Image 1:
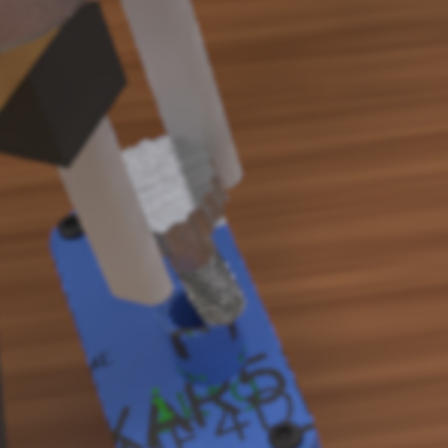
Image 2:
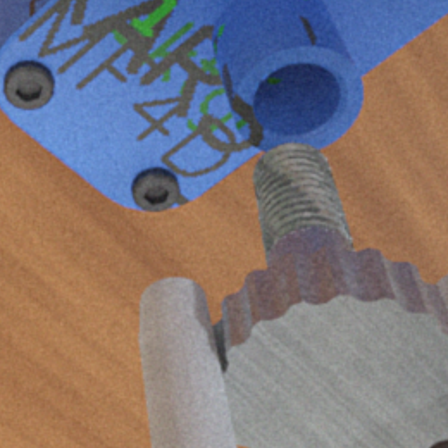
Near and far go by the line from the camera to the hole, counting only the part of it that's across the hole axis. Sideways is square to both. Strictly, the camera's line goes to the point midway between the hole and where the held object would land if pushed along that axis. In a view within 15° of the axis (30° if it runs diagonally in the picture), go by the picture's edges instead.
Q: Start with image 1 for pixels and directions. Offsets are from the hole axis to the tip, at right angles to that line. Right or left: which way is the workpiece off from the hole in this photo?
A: It's off to the right.
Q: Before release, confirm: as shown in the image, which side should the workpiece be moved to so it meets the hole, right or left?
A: Left
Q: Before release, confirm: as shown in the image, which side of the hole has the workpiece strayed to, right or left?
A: Right
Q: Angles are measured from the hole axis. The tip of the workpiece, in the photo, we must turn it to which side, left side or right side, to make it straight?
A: left
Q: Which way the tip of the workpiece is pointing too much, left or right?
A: It points too much to the right.
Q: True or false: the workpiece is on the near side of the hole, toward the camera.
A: True
